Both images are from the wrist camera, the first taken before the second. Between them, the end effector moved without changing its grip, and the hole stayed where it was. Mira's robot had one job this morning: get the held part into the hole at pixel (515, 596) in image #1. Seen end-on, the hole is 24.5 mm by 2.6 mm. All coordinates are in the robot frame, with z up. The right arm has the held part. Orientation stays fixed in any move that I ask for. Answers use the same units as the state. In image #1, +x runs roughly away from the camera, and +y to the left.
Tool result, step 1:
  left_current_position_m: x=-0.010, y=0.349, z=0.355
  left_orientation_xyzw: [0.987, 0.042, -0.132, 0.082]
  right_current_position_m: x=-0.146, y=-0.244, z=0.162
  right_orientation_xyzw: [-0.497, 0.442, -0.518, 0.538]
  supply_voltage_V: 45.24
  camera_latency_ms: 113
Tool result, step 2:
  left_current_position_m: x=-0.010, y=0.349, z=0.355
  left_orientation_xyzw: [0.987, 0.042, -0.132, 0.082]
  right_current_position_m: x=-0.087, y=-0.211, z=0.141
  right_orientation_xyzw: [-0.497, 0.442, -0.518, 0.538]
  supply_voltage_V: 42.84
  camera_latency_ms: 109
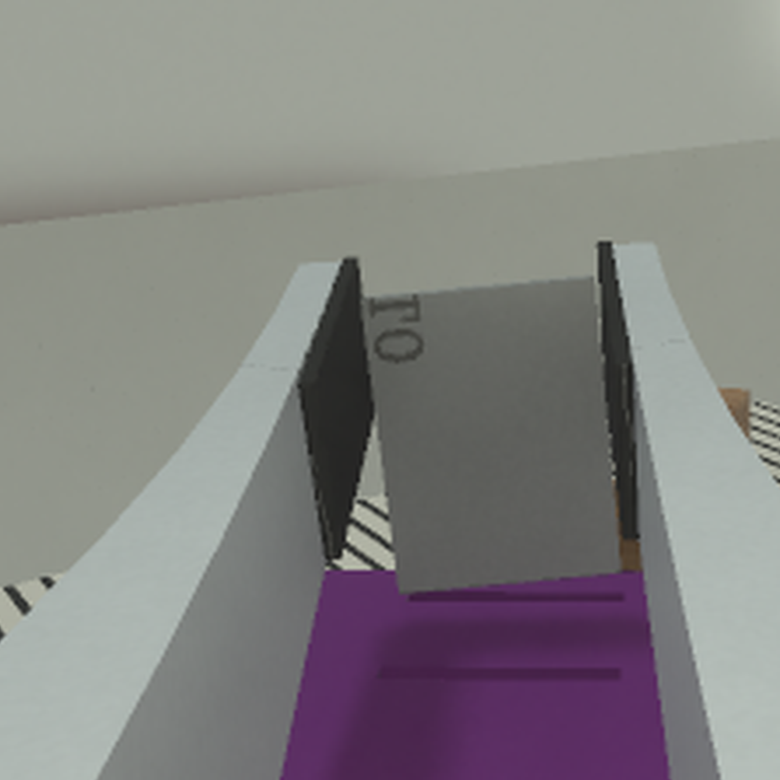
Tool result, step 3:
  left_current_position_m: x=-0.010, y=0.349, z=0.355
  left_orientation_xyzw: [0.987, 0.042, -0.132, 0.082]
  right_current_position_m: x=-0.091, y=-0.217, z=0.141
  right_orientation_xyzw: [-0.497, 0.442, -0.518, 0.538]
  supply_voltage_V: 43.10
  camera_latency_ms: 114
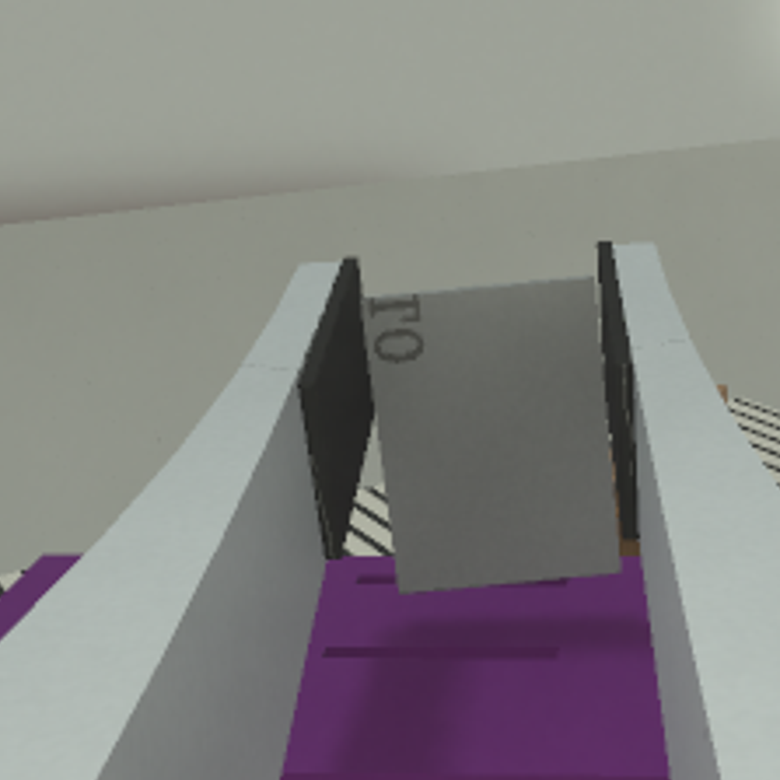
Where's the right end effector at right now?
x=-0.091, y=-0.217, z=0.141
